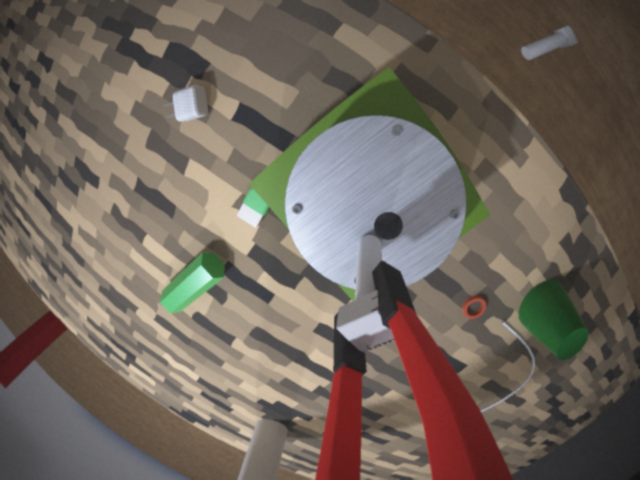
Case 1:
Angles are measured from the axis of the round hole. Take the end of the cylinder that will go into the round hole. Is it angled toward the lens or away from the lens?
Toward the lens

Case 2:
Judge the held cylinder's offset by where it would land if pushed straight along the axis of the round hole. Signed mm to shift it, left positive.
-13.7 mm

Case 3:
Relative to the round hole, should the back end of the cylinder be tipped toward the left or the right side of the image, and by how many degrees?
Toward the right side, 3 degrees

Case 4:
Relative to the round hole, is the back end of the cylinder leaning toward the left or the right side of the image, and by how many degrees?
Toward the left side, 3 degrees

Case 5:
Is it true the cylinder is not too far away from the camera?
No

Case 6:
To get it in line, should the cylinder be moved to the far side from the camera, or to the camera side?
To the camera side, 9.7 mm.
